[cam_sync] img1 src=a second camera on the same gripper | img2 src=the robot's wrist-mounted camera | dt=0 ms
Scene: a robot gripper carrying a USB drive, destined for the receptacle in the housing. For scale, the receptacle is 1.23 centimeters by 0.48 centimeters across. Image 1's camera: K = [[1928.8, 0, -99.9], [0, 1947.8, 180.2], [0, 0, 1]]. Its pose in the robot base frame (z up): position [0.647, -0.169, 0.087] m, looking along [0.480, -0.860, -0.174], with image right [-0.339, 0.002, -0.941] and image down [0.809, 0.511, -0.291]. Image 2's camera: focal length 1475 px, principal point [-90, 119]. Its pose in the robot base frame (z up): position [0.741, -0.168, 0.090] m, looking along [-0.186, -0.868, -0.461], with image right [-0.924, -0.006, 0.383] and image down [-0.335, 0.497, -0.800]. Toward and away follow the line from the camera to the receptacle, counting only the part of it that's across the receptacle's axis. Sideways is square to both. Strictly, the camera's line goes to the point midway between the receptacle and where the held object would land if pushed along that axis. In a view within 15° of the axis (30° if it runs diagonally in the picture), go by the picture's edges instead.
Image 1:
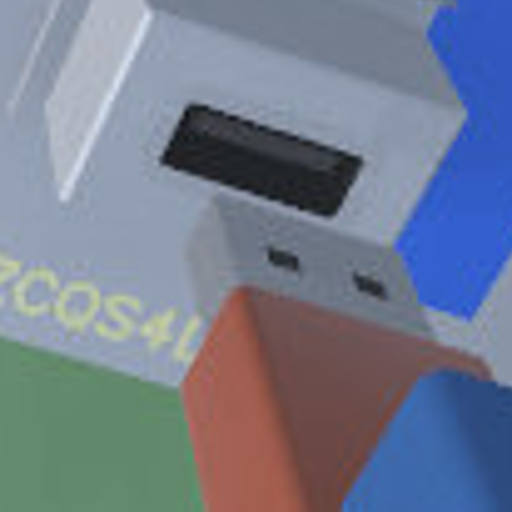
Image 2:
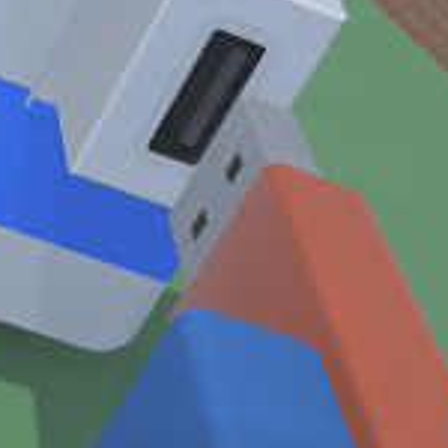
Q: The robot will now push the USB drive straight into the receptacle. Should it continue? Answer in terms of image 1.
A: Yes. It's lined up and straight, so push it straight in.
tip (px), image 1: [290, 250]
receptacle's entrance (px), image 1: [262, 161]
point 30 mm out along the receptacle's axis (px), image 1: [363, 463]
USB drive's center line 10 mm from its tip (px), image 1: [324, 350]
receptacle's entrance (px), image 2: [205, 99]
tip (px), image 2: [228, 165]
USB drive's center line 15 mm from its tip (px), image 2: [271, 283]
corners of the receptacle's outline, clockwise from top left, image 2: [215, 27], [267, 47], [195, 167], [145, 149]
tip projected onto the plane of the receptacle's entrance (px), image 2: [204, 98]
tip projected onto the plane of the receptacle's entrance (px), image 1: [261, 161]
